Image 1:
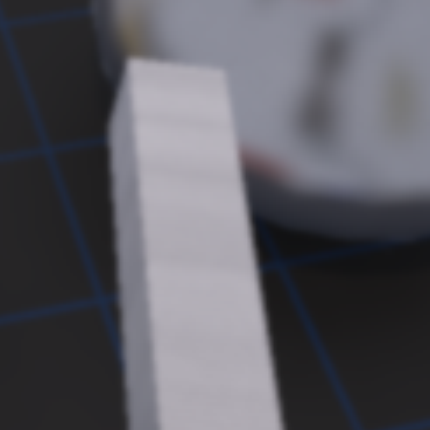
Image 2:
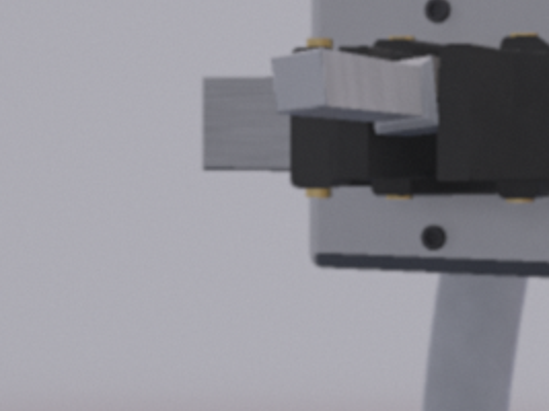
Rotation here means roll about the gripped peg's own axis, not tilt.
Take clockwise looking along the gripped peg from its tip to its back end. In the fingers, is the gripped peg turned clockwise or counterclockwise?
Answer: Counterclockwise
